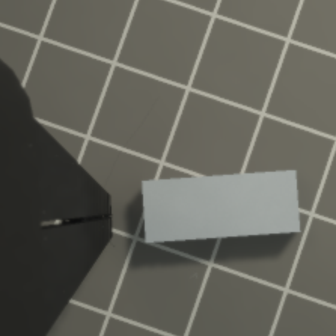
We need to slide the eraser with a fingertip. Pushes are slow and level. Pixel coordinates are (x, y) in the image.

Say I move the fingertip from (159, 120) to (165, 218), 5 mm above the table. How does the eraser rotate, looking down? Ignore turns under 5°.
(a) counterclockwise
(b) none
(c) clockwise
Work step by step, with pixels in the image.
In the image, it goes mostly down.
The center of mass is at (222, 205).
The push's line passes left of the center of mass.
Pushing down, left of the center of mass, turns it counterclockwise.
Answer: a
